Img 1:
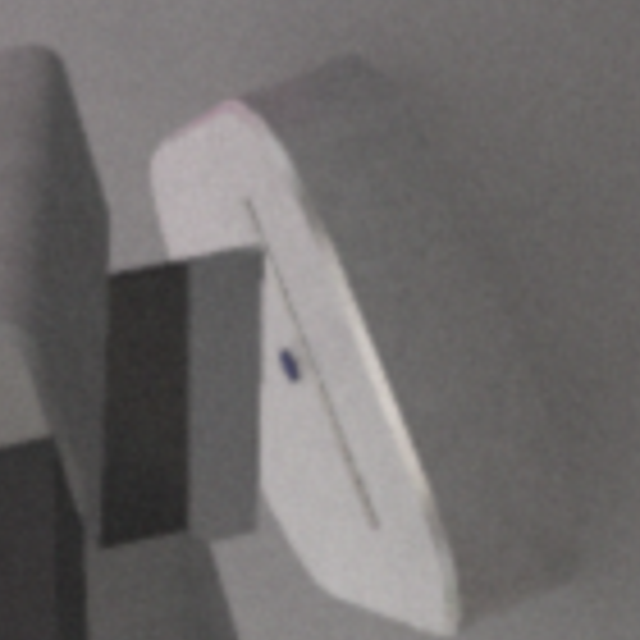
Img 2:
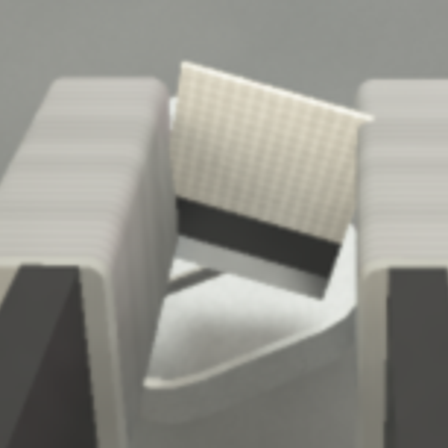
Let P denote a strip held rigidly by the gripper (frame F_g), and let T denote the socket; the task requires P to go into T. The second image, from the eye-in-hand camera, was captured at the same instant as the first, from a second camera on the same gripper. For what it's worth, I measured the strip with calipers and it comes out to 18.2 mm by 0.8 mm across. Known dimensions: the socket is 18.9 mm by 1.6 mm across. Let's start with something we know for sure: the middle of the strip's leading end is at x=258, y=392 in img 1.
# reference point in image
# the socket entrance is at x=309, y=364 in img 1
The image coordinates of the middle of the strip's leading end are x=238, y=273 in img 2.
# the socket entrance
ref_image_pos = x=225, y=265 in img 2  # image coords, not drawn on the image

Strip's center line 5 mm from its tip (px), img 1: x=169, y=412
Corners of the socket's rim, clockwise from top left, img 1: x=242, y=205, x=249, y=202, x=378, y=526, x=370, y=524
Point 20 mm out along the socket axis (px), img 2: x=211, y=141
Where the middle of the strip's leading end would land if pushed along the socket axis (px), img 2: x=241, y=296
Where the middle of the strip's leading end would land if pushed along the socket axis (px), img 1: x=330, y=362
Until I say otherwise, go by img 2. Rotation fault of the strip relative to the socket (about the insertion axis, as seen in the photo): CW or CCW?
CW
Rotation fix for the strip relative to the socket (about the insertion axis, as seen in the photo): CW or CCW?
CCW
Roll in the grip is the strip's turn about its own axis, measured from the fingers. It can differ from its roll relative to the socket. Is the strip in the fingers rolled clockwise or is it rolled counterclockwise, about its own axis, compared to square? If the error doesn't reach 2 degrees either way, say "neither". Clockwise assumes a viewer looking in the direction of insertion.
Clockwise
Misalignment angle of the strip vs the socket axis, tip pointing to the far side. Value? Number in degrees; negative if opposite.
2.9
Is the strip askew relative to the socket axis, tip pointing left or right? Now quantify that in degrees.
11.2 degrees left
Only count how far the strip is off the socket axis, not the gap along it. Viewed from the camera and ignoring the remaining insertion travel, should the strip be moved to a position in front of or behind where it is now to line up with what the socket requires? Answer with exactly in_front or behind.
behind
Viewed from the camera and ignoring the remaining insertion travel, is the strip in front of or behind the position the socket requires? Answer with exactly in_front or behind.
in_front
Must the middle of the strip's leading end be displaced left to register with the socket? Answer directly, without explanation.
Yes
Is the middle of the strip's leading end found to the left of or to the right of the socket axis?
Right
